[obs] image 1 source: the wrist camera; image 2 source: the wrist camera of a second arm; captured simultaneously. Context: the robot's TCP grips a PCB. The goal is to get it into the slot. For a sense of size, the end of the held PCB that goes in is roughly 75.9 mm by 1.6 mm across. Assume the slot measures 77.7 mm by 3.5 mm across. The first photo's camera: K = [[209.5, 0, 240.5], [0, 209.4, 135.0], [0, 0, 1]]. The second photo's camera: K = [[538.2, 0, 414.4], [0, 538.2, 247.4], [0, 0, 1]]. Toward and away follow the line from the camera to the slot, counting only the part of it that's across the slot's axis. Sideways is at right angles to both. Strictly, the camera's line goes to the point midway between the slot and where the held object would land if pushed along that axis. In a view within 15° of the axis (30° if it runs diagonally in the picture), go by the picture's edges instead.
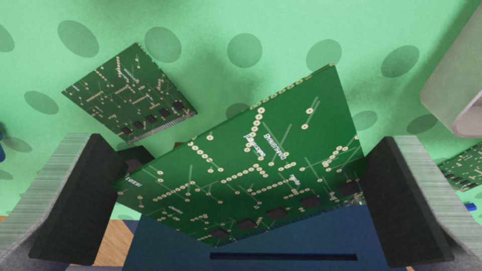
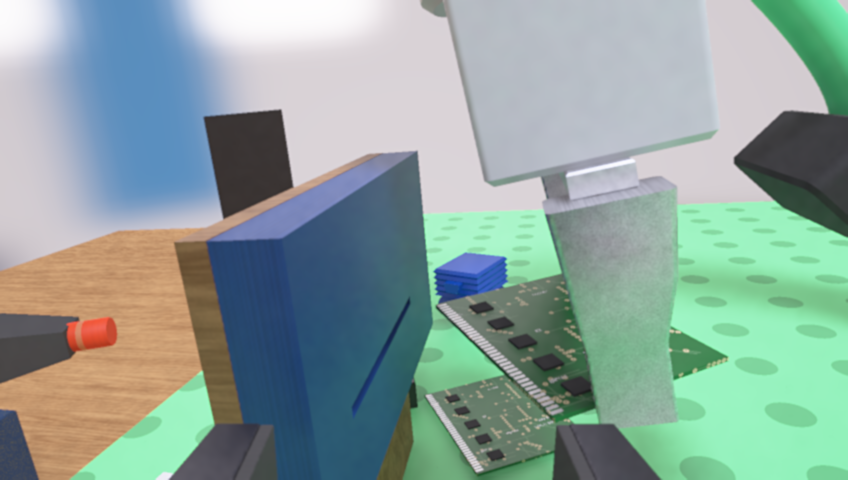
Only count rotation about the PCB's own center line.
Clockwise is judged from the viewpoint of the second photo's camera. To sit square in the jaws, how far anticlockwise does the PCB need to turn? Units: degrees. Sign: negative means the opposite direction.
5
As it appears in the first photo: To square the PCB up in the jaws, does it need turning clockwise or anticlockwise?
clockwise
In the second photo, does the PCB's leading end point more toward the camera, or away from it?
toward
